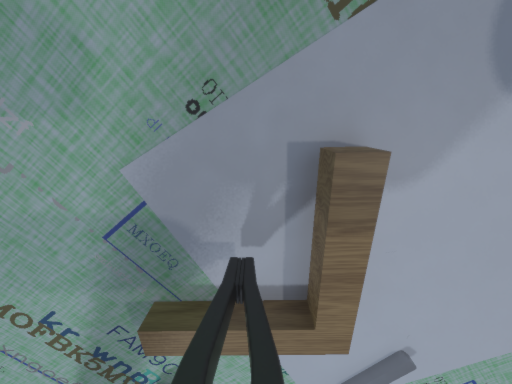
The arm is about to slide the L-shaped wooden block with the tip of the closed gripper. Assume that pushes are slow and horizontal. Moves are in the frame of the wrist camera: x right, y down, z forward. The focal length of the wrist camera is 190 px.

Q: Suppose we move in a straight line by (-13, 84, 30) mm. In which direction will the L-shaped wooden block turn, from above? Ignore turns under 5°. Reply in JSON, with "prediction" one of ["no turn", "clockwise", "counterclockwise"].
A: {"prediction": "counterclockwise"}

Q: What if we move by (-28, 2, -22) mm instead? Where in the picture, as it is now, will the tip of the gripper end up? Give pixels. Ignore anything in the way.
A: (187, 285)
